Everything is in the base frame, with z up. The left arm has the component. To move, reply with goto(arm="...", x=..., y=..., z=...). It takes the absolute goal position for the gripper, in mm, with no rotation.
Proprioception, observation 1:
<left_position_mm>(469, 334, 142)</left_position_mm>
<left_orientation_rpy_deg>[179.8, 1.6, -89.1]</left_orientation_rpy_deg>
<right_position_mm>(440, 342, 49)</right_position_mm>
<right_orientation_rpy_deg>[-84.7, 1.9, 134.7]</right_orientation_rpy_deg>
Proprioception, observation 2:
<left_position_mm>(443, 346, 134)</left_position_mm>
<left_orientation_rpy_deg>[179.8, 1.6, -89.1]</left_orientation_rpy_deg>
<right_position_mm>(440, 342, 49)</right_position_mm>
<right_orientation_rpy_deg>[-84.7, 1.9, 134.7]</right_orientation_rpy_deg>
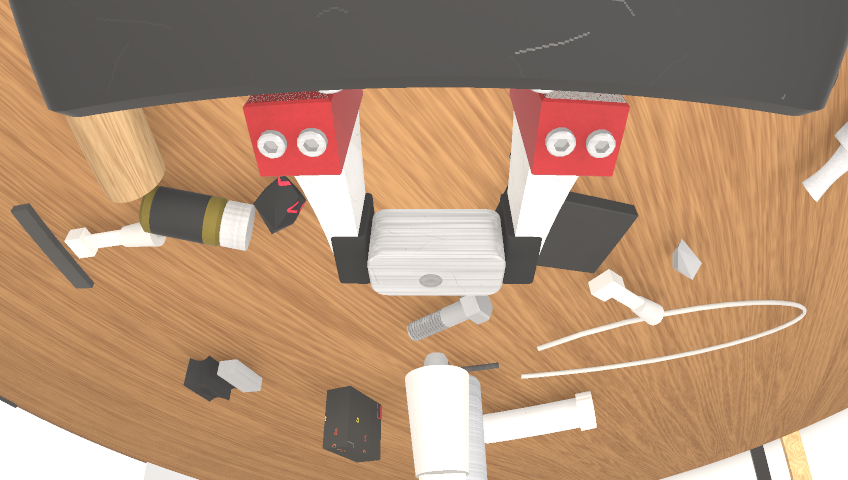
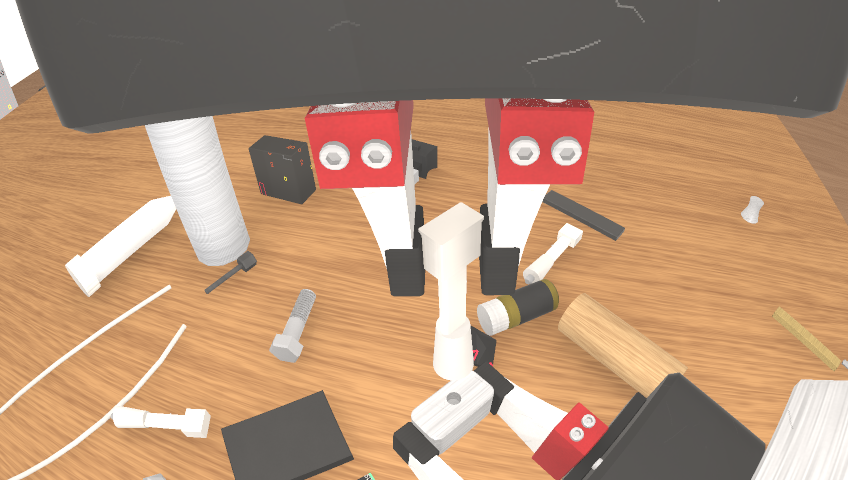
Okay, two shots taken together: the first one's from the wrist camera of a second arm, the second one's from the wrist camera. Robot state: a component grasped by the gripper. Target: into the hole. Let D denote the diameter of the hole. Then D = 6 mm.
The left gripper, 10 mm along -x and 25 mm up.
goto(arm="left", x=433, y=346, z=159)
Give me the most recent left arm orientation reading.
[179.8, 1.6, -89.1]
